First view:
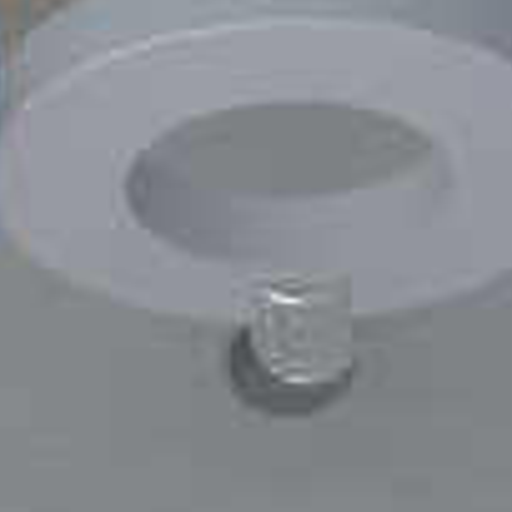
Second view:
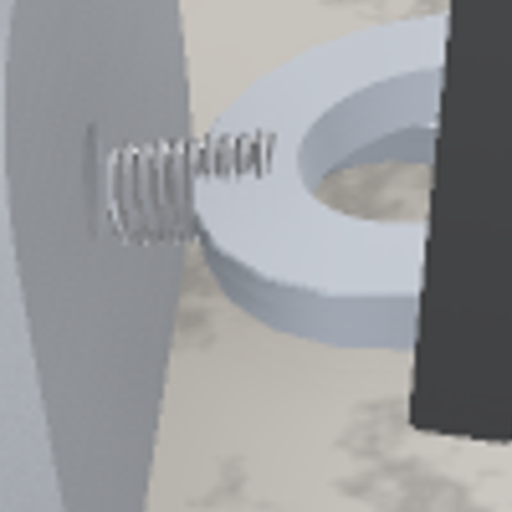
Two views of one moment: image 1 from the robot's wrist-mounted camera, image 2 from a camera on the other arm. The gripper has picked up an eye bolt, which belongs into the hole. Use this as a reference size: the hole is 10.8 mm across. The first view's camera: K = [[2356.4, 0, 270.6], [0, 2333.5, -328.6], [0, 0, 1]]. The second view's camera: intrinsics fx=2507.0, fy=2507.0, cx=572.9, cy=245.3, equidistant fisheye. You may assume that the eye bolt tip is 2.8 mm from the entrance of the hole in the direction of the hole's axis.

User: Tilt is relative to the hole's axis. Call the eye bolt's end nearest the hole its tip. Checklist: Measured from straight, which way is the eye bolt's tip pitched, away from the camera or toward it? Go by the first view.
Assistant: The tip is pitched 7° away from the camera.
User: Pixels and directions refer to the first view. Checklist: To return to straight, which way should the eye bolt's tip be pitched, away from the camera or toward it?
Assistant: The tip should be pitched 7° toward the camera.
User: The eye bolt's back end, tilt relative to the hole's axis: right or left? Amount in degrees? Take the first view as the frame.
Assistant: Right, 2°
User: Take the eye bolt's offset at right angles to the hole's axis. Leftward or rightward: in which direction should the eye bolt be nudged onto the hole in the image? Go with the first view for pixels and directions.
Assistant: Leftward
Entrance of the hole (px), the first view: (290, 354)
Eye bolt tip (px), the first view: (309, 332)
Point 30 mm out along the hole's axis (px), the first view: (244, 142)
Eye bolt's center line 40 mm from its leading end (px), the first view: (280, 80)
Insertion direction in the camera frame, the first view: [0.12, 0.74, 0.66]
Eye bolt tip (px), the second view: (121, 195)
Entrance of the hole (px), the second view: (94, 182)
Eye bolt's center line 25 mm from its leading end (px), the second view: (384, 172)
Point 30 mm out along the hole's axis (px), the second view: (413, 172)
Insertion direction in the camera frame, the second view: [-1.00, 0.03, -0.01]
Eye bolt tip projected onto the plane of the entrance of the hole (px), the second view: (92, 196)
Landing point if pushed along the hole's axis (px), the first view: (312, 350)
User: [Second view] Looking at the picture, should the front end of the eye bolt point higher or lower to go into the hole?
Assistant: higher
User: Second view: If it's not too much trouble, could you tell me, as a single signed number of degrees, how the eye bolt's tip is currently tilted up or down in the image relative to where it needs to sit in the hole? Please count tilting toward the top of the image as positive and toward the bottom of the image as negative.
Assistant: -3°
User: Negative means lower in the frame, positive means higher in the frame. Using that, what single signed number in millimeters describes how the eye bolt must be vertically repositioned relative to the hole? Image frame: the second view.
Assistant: +1.3 mm
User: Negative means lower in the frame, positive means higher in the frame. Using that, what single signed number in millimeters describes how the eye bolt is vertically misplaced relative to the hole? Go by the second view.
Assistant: -1.3 mm
